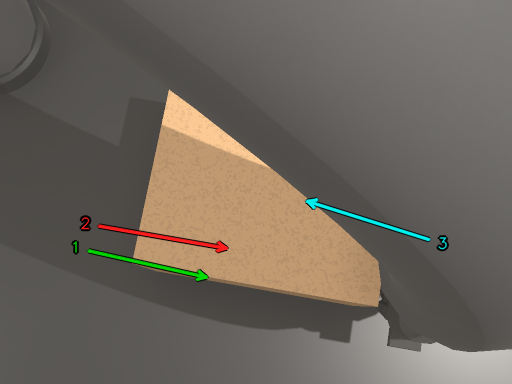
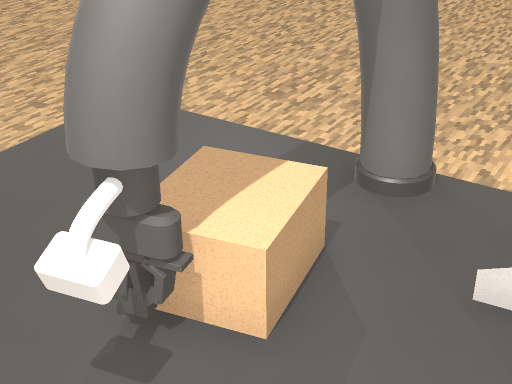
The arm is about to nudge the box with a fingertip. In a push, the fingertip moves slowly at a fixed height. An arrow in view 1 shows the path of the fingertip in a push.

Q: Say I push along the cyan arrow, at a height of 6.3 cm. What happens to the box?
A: It slides along with almost no turn.

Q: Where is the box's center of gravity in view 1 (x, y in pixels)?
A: [270, 195]
